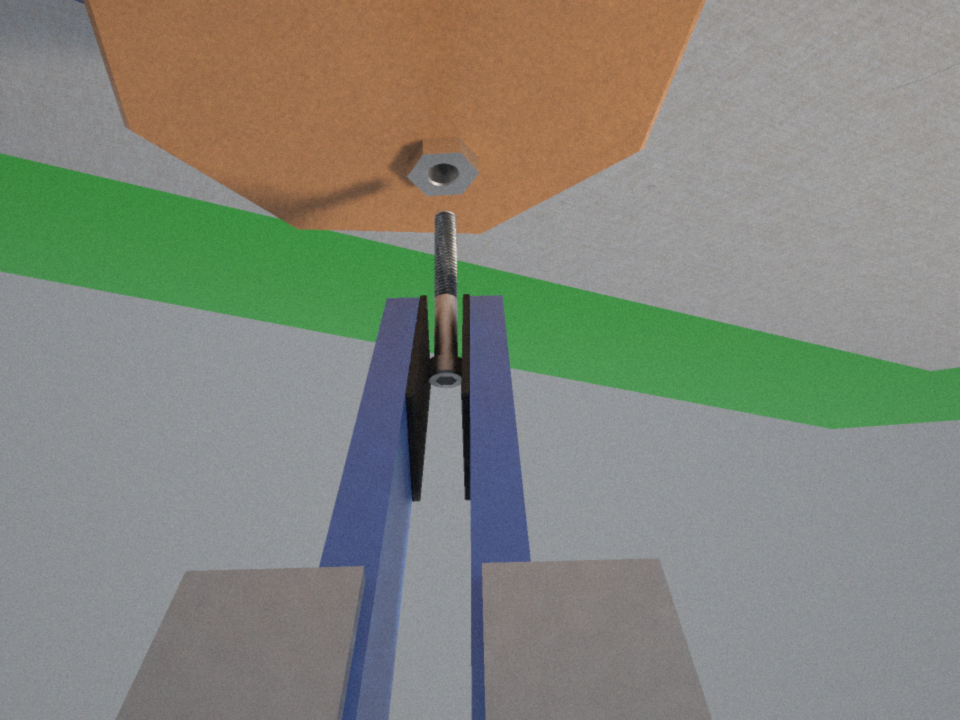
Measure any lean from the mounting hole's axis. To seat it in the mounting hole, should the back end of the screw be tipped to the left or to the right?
right

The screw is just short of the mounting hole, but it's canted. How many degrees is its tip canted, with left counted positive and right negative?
-2°

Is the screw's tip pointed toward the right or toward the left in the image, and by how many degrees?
Toward the right, 2°

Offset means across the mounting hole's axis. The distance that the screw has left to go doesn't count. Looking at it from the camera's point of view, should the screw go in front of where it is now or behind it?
front

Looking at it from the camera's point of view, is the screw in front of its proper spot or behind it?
behind

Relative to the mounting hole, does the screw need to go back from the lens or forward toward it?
Forward toward the lens, 1.0 mm.
